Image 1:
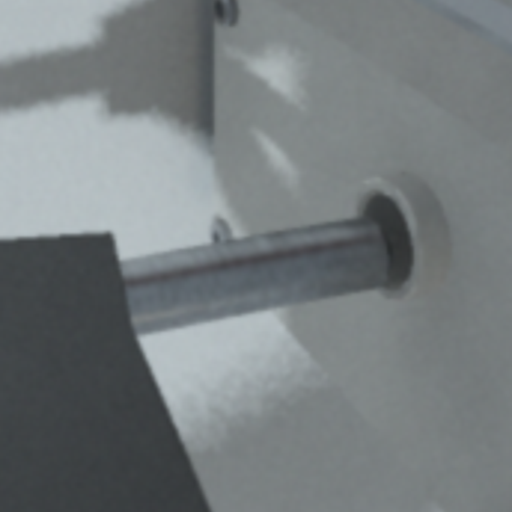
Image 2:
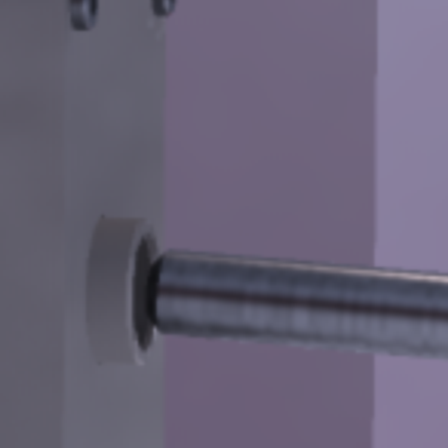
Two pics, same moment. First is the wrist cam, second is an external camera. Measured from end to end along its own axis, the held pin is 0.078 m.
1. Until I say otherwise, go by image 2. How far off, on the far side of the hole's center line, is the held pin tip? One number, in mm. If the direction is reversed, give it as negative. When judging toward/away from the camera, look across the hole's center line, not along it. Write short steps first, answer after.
Image 2: tip at (151, 290), hole at (145, 291)
Image 1: tip at (380, 250), hole at (383, 240)
Let g be the gap along the axis, d the offset away from image 2's camera, and s the offset downward in image 2
s ≈ -0.2 mm
In image 2 it looks 0.6 mm out along the axis: 0.98 g + 0.2 d = 0.6
In image 1 it looks 1.2 mm across the axis (down is positive): 0.74 d - 0.67 s = 1.2
Solving: g = 0.3 mm, d = 1.4 mm
Answer: 1.4

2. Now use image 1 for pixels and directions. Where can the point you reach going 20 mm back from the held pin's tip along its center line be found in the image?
(242, 276)

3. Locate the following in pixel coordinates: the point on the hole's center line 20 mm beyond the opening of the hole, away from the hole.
(249, 271)

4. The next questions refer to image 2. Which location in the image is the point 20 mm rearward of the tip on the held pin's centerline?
(328, 306)

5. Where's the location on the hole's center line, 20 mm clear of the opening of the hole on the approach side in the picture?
(323, 295)

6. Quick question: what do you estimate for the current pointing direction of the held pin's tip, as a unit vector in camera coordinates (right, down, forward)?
[-0.97, -0.09, 0.23]

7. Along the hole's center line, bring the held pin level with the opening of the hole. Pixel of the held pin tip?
(148, 290)

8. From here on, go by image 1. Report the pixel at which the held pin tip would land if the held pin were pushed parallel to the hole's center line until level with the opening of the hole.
(382, 250)

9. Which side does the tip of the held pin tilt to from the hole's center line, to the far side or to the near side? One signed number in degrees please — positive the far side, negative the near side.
-3

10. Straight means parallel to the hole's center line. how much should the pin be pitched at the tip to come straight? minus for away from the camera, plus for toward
-3°

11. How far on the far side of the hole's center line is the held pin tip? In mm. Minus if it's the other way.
0.8

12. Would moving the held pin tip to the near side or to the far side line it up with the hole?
near side
